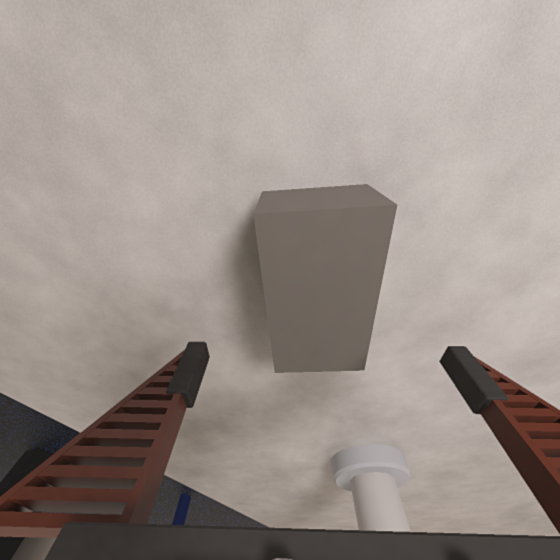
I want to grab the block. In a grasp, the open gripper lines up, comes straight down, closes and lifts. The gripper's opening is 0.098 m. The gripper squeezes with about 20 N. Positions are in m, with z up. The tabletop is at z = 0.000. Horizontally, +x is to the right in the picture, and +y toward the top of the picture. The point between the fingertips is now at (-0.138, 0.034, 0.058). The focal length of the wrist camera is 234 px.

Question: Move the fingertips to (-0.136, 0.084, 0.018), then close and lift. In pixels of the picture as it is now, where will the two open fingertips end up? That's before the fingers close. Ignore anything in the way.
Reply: (220, 204) and (440, 206)

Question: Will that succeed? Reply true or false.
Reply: true
